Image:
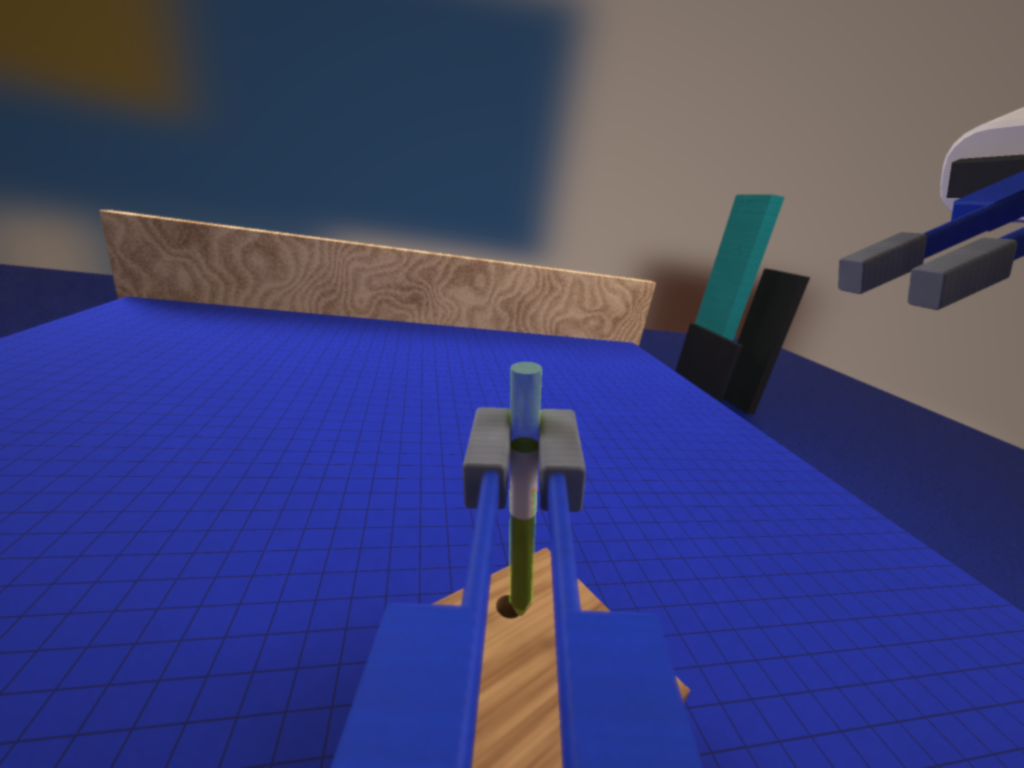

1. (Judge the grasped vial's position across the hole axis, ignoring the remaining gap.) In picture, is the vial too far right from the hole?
Yes

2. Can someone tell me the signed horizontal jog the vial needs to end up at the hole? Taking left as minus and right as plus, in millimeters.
-5 mm

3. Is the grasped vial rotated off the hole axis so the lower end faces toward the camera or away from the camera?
away

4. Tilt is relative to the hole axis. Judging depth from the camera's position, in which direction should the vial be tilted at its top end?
Away from the camera's position
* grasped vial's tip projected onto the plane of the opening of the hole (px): (518, 623)

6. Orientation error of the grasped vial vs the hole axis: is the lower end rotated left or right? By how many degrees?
right, 7°

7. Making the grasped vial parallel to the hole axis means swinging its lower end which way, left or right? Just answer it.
left
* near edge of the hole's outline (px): (506, 618)

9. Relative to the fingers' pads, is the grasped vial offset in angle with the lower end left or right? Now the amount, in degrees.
0°
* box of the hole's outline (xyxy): [495, 595, 522, 618]
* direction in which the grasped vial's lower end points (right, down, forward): [-0.01, 0.91, 0.42]
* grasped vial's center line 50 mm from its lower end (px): (523, 503)

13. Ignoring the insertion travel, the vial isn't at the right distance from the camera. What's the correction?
Move it farther from the camera.

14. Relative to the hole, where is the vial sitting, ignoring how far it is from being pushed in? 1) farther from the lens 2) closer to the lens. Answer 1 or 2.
2
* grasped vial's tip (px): (520, 613)

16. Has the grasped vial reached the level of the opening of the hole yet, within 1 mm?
no
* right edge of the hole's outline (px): (522, 610)
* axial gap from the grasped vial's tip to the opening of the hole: 5 mm
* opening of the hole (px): (509, 606)
